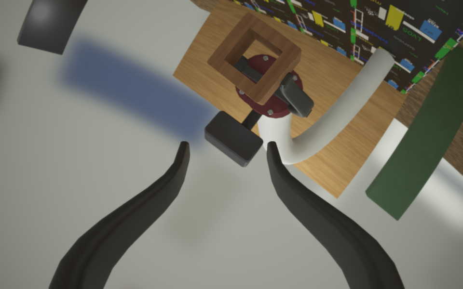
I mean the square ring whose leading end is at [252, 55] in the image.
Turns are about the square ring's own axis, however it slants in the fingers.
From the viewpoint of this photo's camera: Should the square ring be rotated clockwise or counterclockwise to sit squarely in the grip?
counterclockwise
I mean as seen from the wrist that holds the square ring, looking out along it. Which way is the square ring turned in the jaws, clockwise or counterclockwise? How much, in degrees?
counterclockwise, 4 degrees
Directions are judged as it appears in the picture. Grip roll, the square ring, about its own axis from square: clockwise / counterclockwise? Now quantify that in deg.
clockwise, 4 degrees
